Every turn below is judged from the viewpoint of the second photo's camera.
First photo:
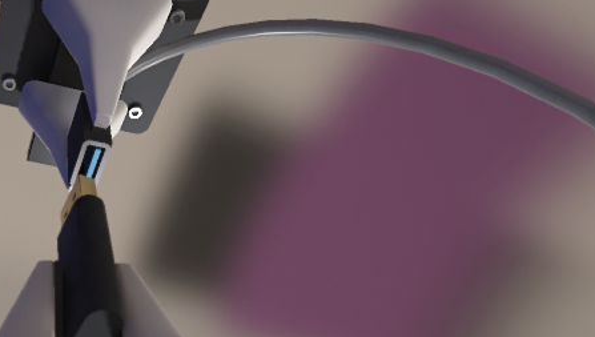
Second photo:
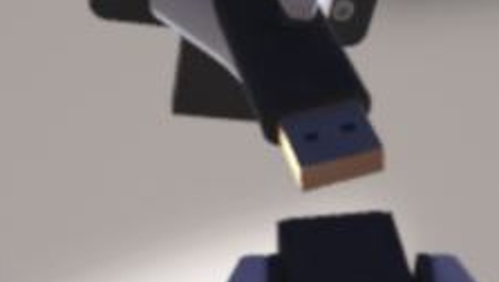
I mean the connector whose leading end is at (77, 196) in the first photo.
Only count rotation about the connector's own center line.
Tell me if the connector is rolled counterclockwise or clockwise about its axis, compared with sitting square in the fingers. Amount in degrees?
Counterclockwise, 19 degrees
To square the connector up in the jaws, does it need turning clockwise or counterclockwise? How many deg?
Clockwise, 19 degrees
